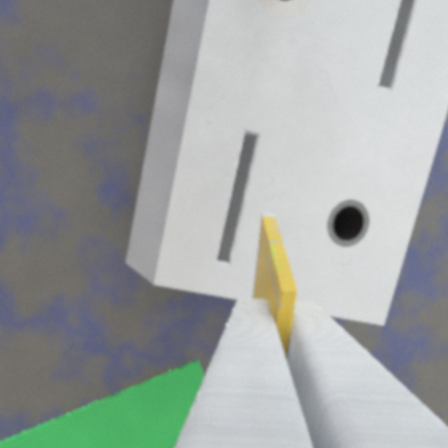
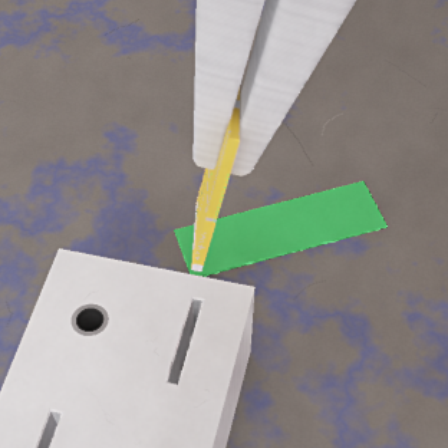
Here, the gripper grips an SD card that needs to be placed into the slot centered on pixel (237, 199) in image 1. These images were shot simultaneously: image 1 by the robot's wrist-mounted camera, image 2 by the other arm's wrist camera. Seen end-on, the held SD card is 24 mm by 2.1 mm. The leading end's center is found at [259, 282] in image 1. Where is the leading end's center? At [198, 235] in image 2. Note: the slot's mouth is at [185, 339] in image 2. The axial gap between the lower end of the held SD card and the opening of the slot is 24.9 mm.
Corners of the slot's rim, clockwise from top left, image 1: [245, 132], [258, 135], [229, 263], [217, 261]
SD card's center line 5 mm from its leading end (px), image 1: [262, 293]
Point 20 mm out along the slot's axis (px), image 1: [272, 206]
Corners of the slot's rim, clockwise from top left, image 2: [192, 297], [202, 299], [177, 383], [166, 381]
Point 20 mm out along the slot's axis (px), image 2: [181, 293]
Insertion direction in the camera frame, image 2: [0.01, 0.43, 0.90]
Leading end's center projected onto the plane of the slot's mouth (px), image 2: [201, 298]
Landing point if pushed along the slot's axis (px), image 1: [219, 262]
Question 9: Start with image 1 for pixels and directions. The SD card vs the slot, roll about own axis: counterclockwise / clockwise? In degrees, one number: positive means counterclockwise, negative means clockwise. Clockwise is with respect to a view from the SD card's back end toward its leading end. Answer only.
11
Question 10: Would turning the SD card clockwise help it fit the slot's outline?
Yes.
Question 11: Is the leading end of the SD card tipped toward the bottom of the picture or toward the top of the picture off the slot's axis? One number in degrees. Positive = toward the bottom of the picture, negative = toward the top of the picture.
-17
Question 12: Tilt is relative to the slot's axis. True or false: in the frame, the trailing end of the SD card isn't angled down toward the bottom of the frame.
False
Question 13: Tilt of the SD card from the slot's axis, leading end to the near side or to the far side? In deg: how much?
9° to the far side
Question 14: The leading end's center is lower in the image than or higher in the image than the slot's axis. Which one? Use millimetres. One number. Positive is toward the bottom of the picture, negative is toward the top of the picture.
12.5
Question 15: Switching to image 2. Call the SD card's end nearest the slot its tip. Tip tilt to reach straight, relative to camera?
12° away from the camera.
